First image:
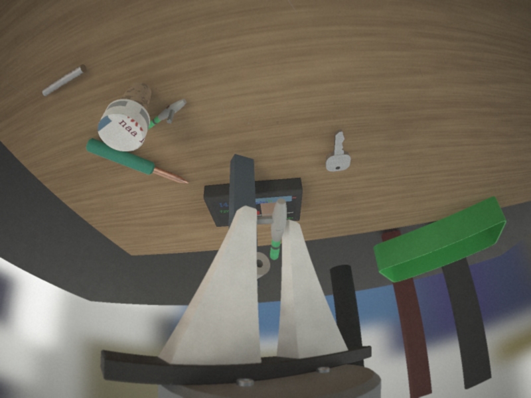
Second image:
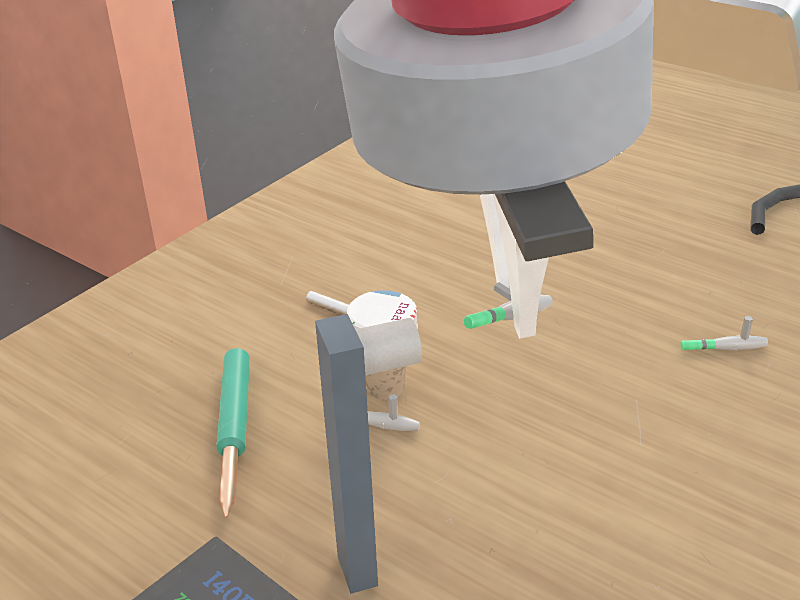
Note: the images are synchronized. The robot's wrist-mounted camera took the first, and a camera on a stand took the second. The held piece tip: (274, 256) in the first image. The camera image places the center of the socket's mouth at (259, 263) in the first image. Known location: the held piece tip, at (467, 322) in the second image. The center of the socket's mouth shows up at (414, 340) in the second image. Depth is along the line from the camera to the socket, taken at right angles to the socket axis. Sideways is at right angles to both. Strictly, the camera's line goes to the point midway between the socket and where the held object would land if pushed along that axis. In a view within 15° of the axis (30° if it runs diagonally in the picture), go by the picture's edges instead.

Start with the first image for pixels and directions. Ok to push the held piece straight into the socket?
Not yet. Swing the held piece's back end 26° toward the bottom of the picture and 9° away from the viewer, pivoting on its tip. Move the held piece 1.7 mm toward the top of the picture and 1.3 mm away from the viewer. Then push it straight in.
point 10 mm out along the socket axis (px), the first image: (268, 256)
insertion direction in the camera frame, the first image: [-0.44, 0.51, 0.74]
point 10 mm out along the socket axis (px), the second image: (448, 332)
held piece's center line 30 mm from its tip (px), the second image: (536, 303)
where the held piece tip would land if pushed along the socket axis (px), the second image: (414, 334)
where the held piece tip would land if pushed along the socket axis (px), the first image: (259, 267)

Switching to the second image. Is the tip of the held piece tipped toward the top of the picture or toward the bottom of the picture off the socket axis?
down

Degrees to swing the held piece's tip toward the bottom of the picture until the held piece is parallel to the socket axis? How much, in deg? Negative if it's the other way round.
-2

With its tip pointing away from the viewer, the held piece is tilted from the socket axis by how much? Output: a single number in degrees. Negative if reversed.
-27
